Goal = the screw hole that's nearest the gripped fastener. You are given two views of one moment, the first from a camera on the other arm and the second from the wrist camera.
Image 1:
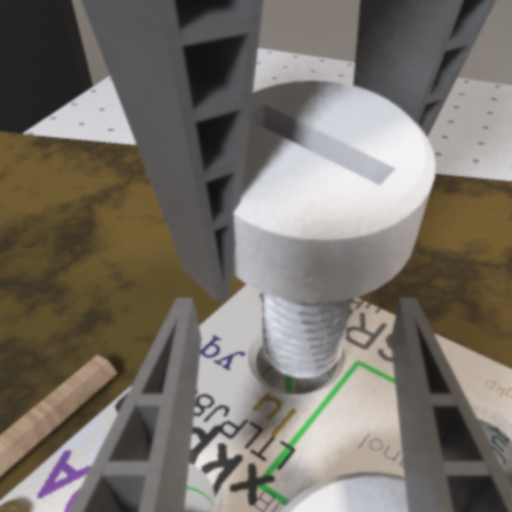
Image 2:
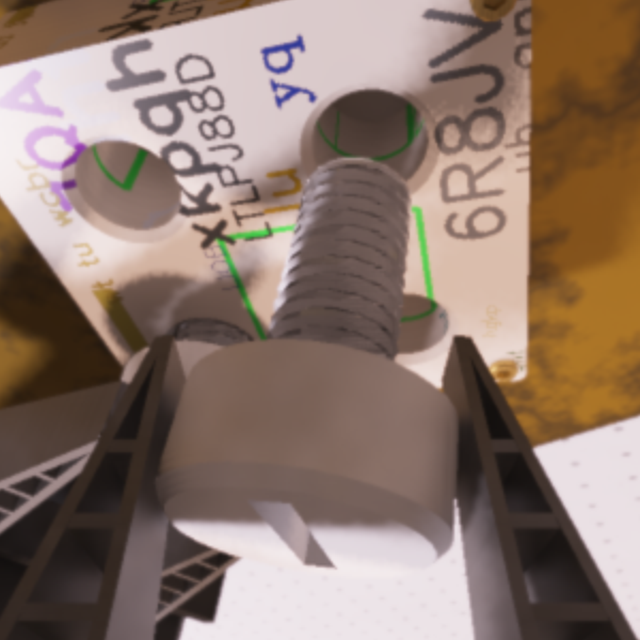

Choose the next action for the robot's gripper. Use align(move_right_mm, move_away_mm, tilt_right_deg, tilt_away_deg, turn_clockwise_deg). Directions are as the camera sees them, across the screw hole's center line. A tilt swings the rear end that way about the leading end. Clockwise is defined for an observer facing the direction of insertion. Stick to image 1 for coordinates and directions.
align(-1.5, 4.2, -2, 10, 0)
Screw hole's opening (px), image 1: [296, 355]
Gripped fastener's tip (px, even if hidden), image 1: [302, 344]
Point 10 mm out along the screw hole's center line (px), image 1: [296, 328]
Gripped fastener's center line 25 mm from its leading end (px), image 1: [307, 280]
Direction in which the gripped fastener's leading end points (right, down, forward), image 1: [-0.03, 0.59, 0.81]
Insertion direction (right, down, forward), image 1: [0.00, 0.72, 0.69]
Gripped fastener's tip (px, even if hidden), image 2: [357, 198]
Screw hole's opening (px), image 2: [369, 150]
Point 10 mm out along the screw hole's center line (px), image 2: [368, 182]
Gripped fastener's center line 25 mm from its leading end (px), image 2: [337, 311]
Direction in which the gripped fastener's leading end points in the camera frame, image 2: [0.16, -0.83, 0.54]
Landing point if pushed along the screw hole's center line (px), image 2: [358, 170]
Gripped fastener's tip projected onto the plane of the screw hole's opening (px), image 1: [302, 367]
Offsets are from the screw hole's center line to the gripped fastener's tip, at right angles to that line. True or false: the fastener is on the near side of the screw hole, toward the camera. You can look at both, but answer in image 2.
False
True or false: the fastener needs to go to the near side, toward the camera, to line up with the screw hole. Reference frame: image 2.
True
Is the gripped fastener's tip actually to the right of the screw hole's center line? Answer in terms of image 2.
No
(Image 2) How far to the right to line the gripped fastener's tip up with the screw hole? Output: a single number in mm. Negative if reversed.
1.8
